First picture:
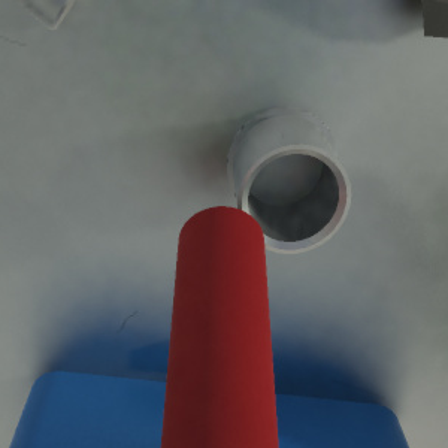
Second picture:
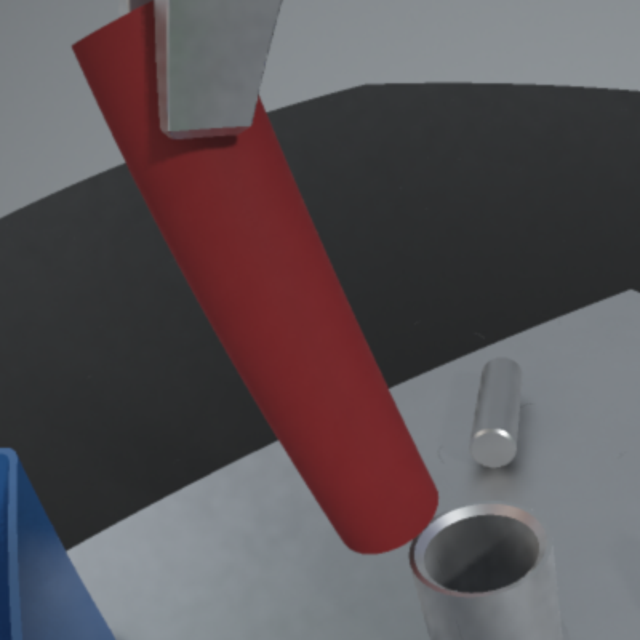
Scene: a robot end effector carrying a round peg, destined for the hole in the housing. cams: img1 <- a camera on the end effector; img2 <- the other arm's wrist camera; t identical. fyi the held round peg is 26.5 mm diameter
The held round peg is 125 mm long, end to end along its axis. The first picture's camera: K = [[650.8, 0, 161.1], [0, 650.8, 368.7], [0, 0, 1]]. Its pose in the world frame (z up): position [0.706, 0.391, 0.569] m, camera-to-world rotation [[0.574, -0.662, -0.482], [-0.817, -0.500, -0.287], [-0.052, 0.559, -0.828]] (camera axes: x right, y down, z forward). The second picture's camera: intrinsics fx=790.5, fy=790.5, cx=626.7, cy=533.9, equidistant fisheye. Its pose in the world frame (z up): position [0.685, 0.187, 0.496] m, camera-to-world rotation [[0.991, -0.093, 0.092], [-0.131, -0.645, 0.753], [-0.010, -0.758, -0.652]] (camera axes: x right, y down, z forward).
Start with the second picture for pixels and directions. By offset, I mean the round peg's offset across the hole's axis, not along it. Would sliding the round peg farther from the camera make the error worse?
Yes

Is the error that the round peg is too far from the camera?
Yes

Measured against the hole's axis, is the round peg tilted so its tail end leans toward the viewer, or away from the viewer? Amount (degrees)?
Toward, 4.2 degrees

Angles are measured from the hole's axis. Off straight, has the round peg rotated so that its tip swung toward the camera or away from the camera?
Away from the camera

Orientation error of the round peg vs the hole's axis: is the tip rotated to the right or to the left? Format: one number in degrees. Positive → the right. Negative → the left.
+11.8

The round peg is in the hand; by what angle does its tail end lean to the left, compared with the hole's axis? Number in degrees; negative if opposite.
+11.8

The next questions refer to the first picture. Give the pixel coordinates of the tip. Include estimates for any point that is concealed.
(221, 243)

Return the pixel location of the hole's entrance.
(293, 201)

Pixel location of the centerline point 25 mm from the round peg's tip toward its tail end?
(220, 295)

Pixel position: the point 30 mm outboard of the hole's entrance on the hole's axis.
(307, 240)

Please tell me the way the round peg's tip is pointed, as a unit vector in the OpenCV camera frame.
[0.07, -0.72, 0.69]

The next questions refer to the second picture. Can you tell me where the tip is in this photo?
(388, 512)

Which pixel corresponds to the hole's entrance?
(480, 545)

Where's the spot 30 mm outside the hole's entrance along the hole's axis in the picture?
(462, 438)

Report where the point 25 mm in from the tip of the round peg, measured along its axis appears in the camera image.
(346, 436)

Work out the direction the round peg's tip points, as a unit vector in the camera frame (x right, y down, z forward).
[0.18, 0.65, 0.74]

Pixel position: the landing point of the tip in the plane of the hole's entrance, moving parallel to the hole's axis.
(391, 525)

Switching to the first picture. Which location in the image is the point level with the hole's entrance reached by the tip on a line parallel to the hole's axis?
(220, 238)

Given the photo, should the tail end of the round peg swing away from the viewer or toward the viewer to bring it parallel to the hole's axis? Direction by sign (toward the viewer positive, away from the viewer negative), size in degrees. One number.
+11.9
